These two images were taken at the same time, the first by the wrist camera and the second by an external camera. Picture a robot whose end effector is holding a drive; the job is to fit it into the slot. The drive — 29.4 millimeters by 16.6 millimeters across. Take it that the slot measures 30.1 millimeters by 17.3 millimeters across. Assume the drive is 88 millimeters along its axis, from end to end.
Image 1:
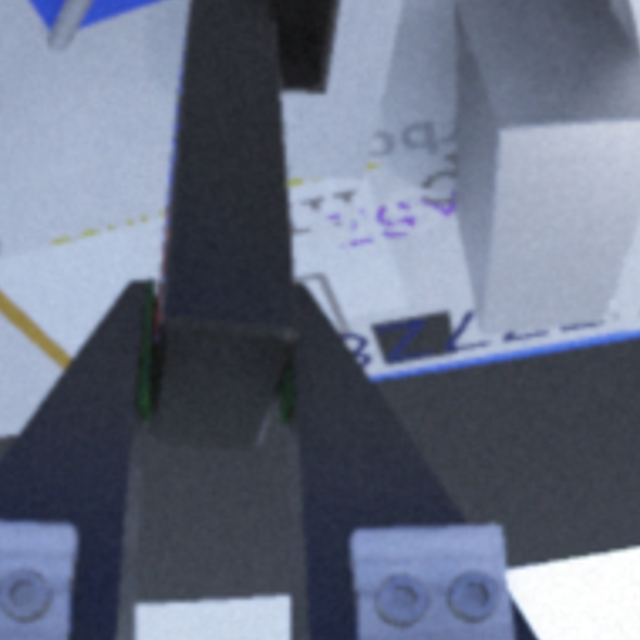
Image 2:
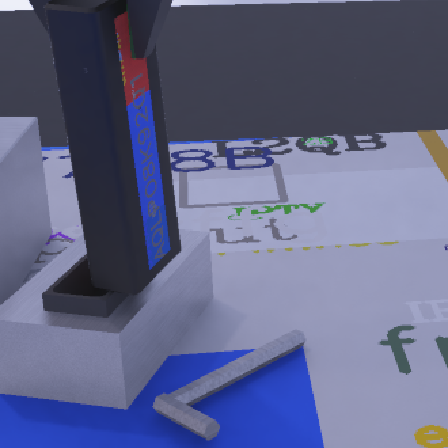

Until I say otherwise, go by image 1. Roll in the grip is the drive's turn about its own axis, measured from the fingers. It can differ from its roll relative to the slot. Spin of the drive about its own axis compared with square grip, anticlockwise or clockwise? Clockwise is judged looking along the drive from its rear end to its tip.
Clockwise

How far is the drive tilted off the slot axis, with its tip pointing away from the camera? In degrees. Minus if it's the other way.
6.0

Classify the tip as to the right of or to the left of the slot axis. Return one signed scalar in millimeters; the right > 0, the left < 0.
-14

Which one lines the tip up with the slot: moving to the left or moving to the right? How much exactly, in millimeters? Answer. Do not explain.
14 mm right

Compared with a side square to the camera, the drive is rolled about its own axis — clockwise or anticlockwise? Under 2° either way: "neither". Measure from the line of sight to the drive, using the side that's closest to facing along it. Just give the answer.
Clockwise

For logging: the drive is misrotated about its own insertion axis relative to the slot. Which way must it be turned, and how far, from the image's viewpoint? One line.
counterclockwise 7.2 degrees

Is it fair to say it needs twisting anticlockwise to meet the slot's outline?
Yes

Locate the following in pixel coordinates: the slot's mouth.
(287, 34)

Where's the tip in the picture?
(223, 41)

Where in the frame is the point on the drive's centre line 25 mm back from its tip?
(221, 109)

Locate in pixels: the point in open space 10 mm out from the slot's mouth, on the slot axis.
(289, 62)

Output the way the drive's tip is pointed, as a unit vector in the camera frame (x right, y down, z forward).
[-0.01, -0.80, 0.60]

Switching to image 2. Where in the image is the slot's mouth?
(97, 273)

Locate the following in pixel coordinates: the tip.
(138, 269)

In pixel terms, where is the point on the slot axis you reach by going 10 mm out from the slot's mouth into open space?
(94, 244)

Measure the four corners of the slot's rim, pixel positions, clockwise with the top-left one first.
(49, 292), (93, 251), (142, 256), (102, 297)

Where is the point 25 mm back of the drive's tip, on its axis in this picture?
(127, 197)

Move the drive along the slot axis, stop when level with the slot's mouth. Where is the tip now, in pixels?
(139, 277)

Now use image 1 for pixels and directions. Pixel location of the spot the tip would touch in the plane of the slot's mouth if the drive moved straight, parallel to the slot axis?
(223, 34)
